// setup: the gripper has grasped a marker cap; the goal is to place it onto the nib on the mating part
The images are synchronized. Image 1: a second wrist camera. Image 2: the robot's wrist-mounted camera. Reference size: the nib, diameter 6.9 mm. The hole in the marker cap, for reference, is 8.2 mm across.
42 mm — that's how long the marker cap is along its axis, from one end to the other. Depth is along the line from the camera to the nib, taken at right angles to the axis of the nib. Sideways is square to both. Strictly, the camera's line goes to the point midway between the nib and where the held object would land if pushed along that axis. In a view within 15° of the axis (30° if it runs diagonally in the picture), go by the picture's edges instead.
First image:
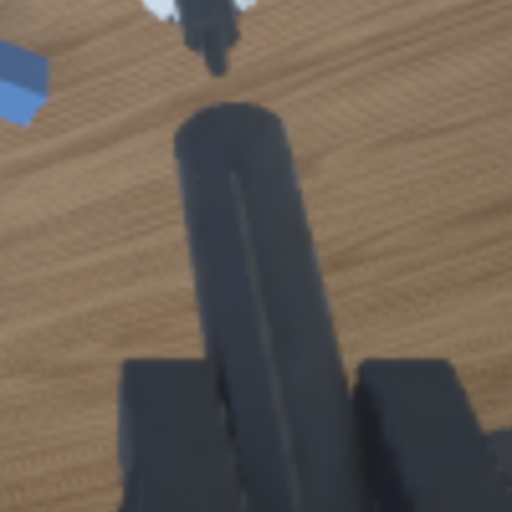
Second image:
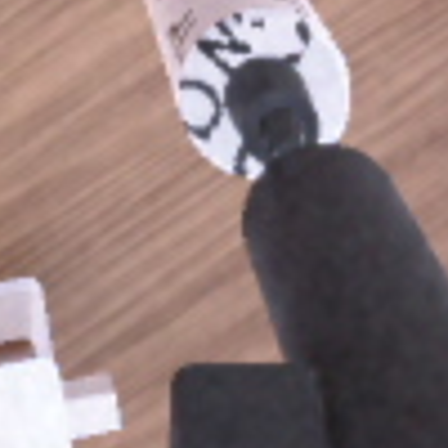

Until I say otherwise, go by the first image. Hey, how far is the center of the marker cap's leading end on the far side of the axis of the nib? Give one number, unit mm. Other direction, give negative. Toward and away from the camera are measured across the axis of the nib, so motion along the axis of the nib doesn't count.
-1

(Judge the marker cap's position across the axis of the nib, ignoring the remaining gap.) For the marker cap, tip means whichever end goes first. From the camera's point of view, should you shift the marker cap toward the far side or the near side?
The far side
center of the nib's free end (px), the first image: [218, 70]
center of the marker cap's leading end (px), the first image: [229, 136]
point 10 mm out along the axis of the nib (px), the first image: [233, 148]
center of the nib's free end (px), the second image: [291, 152]
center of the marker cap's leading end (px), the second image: [322, 221]
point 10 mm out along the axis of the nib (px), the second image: [316, 208]
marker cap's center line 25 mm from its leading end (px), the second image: [410, 414]
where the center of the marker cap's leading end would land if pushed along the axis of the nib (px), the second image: [298, 168]
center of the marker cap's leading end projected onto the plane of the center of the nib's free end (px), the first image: [214, 63]
